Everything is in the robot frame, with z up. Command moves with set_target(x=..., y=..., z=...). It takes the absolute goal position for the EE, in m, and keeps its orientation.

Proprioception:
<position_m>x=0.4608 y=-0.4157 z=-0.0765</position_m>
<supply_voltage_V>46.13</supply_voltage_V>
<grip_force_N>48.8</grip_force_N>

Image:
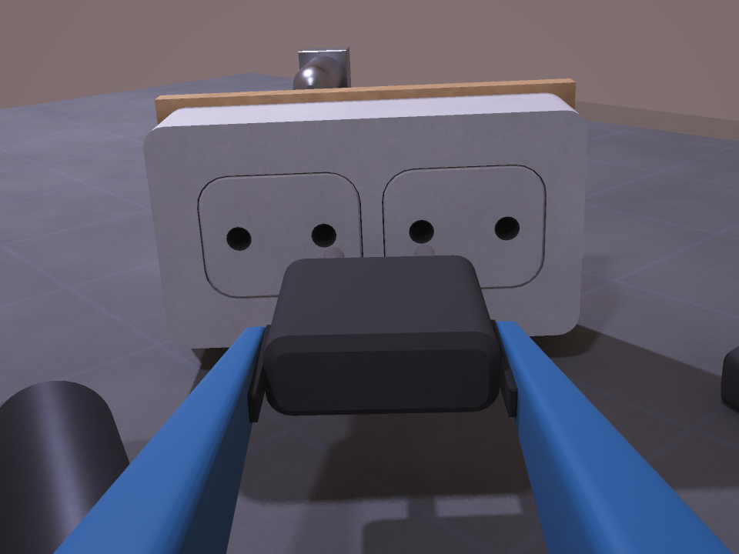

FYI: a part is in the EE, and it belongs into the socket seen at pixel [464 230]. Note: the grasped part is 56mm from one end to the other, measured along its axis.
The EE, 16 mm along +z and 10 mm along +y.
set_target(x=0.4608, y=-0.4057, z=-0.0605)
